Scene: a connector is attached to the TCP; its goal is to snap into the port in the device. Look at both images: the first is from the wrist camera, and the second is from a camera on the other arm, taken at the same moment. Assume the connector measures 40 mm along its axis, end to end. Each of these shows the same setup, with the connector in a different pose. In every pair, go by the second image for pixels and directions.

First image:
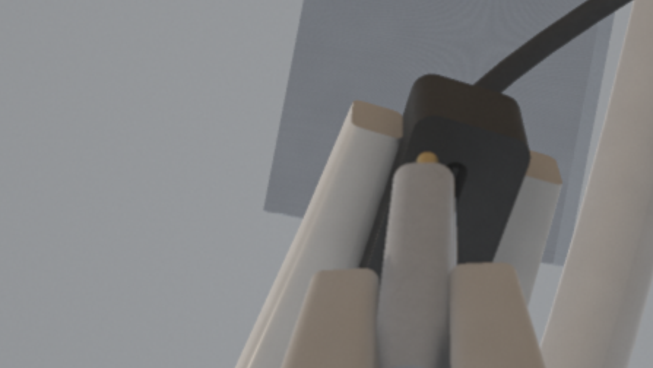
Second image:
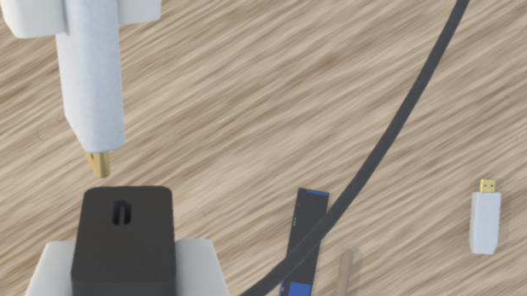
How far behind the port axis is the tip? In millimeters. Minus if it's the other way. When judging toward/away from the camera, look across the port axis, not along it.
4.1

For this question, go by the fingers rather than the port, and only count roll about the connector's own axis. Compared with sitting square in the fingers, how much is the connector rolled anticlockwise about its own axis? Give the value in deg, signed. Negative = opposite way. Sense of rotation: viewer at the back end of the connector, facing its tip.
0.2
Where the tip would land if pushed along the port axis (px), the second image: (99, 201)
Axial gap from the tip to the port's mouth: 6.9 mm

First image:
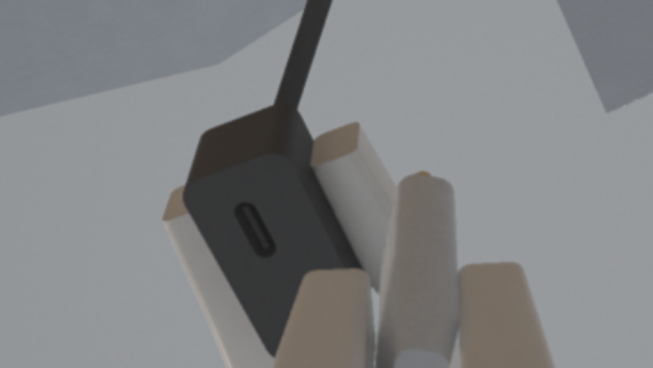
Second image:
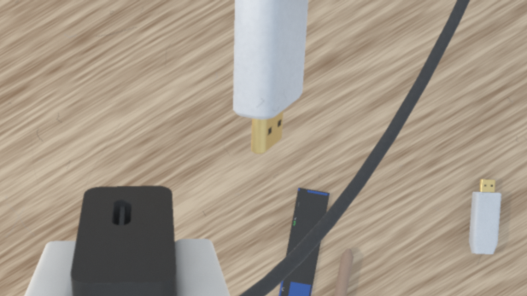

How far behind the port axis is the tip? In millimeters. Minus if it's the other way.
2.8

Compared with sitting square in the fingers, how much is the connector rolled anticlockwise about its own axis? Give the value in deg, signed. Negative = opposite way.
-13.8
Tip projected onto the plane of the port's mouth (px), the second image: (262, 205)
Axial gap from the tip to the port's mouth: 11.1 mm

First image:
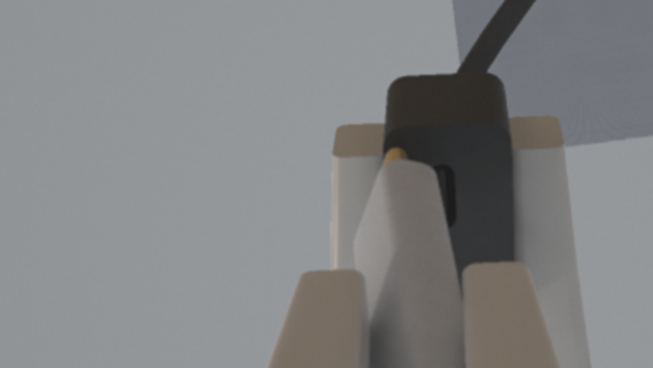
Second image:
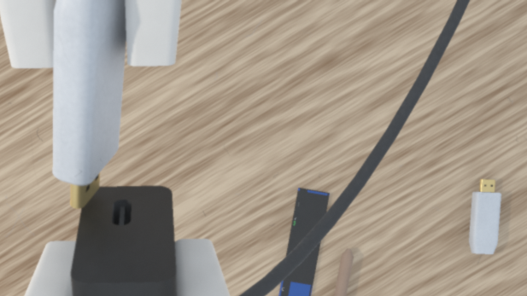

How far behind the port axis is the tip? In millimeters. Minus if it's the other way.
4.4

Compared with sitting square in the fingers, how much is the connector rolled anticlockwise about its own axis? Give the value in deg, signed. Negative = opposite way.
-21.6
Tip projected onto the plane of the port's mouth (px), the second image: (85, 202)
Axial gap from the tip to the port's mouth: 1.1 mm

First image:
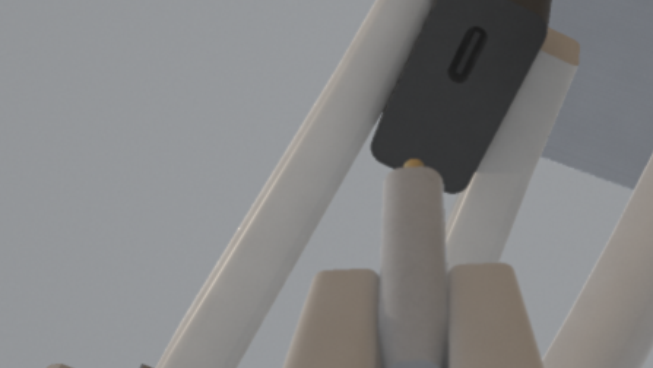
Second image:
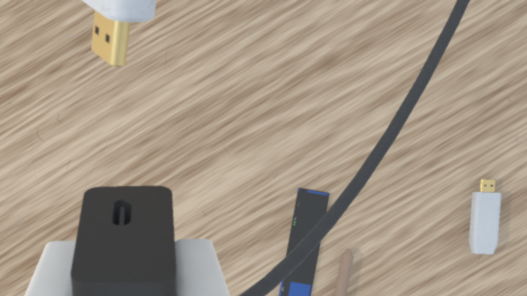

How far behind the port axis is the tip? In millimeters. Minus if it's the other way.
-6.8

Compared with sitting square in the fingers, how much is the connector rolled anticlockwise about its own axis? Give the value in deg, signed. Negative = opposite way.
0.2
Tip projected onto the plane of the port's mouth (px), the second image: (116, 232)
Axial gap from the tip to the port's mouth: 28.5 mm

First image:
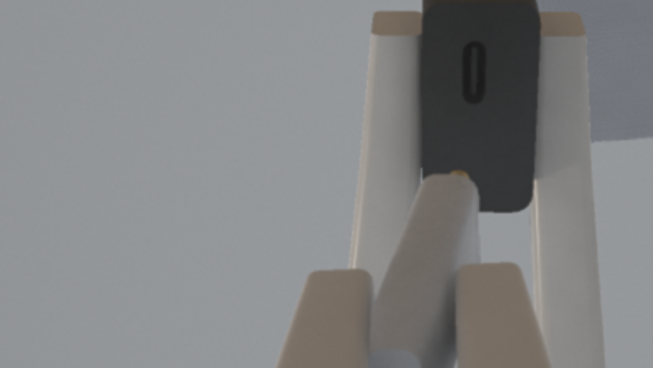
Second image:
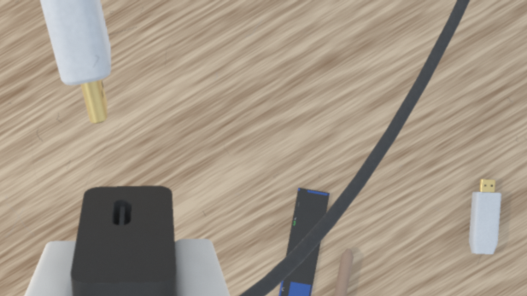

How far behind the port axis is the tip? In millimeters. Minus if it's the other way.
-8.0

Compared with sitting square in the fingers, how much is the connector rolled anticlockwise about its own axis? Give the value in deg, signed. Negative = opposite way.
0.0
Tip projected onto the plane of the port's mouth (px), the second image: (106, 237)
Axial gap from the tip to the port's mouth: 20.8 mm
